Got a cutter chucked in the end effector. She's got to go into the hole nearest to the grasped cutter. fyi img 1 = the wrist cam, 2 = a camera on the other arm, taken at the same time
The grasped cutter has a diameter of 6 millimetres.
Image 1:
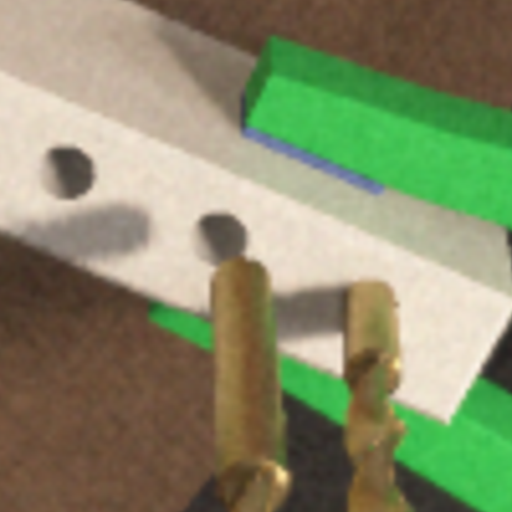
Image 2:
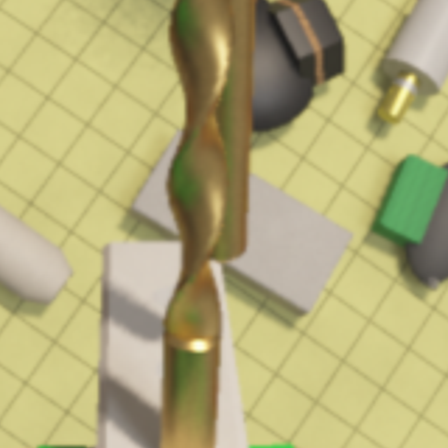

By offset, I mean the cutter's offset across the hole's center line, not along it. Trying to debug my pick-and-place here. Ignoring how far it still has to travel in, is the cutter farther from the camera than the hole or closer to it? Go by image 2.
Closer

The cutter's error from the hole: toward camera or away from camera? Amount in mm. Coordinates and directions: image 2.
Toward camera, 0.8 mm.

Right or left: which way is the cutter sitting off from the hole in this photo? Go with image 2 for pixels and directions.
right

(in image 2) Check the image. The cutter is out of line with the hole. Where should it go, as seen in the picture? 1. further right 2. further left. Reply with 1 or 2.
2

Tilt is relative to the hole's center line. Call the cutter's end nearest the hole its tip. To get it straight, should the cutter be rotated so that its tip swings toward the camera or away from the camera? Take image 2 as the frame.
Toward the camera

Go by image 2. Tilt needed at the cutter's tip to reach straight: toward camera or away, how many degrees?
Toward, 4°

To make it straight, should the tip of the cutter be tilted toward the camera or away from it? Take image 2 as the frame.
The tip should be tilted 4° toward the camera.
